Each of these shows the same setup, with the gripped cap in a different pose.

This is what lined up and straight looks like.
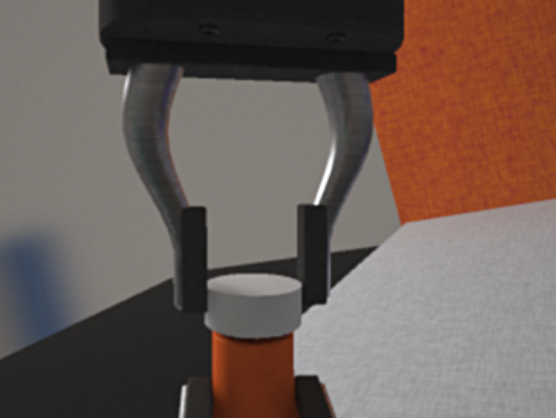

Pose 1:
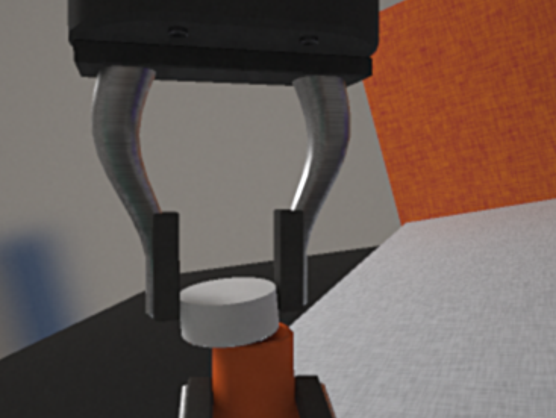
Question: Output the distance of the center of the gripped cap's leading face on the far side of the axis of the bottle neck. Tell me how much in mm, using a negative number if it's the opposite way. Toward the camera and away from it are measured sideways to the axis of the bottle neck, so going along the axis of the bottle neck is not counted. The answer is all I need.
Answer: -2.3

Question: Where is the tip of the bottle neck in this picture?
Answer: (253, 330)

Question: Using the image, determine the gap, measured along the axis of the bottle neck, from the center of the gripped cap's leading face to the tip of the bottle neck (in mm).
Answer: 1.5

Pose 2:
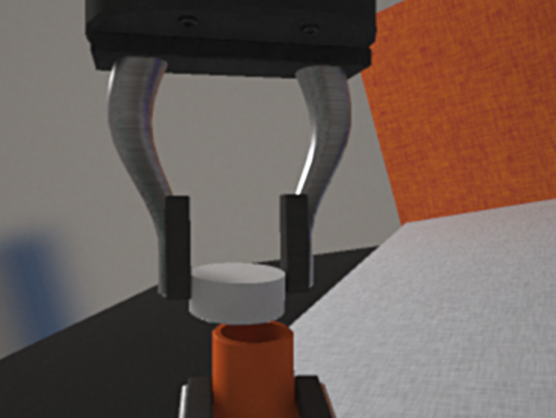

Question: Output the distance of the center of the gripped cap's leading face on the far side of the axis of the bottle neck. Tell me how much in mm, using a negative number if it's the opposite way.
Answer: +1.9

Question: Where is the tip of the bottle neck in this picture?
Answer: (253, 330)

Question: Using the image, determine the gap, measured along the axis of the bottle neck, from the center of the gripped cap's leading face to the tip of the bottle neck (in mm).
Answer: 6.2

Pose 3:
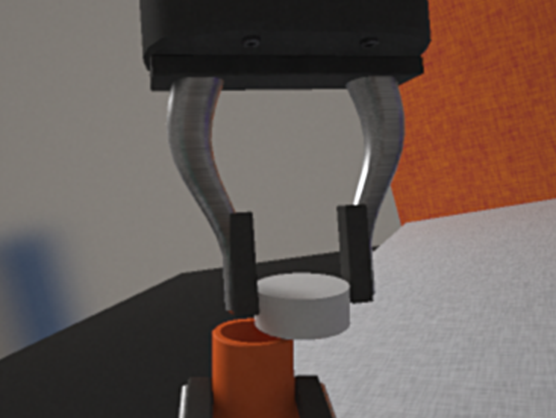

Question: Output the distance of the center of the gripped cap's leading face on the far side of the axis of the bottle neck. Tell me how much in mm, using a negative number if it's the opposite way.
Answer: +4.4

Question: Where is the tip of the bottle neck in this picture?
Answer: (253, 330)

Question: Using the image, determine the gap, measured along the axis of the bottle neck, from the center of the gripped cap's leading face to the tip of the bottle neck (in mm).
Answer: 1.8

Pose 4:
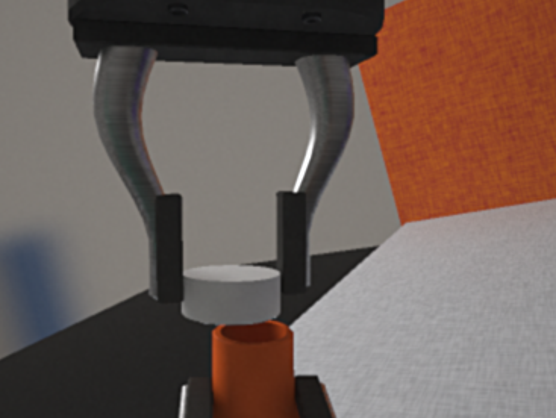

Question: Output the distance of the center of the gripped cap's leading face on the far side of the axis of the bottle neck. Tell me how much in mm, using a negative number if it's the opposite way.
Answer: -2.7

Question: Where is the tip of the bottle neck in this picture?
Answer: (253, 330)

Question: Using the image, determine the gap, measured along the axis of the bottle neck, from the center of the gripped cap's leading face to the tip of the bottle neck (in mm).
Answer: 6.9

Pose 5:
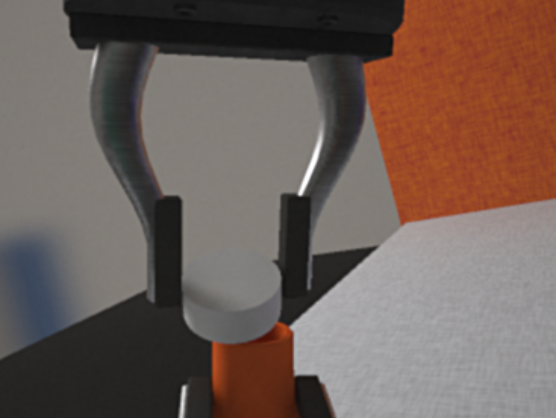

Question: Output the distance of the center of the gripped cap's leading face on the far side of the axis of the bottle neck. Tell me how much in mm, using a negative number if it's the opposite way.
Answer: -1.2

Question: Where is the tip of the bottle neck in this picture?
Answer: (253, 330)

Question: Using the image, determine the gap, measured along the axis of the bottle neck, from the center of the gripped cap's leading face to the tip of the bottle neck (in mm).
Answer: 7.6

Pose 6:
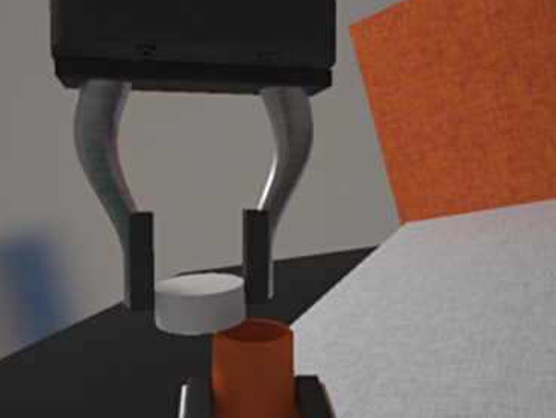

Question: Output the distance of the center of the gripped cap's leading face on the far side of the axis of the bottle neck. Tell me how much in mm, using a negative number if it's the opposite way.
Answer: +9.8

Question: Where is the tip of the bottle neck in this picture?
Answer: (253, 330)

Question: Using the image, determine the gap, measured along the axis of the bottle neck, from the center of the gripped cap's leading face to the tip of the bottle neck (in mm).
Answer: 0.9

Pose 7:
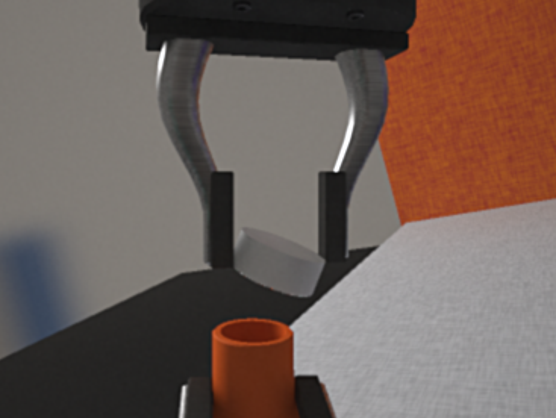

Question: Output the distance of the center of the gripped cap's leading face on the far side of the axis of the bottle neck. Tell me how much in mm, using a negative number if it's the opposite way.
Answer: +13.6

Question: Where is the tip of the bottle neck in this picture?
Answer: (253, 330)

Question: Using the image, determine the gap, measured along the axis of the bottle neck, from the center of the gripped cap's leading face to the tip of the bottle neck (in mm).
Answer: 14.2
